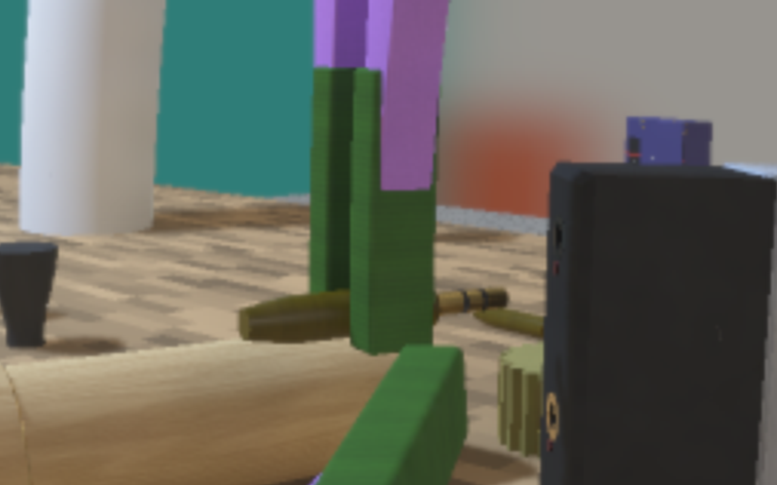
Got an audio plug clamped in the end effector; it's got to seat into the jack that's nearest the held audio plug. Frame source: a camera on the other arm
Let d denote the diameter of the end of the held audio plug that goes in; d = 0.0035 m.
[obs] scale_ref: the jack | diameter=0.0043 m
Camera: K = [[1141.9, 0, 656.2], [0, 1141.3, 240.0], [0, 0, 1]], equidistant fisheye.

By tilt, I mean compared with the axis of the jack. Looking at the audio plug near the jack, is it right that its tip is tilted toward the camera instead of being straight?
No

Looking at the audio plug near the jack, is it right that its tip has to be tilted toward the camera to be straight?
Yes

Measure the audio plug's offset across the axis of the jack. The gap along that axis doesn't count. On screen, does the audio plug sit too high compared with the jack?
No

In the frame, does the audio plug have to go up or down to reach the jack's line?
It has to go up in the frame.

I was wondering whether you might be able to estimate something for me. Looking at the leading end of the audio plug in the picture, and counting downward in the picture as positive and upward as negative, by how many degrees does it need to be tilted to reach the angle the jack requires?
+4.1°

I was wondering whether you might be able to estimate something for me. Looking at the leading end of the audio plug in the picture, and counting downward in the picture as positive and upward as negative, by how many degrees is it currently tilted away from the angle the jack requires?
-4.1°
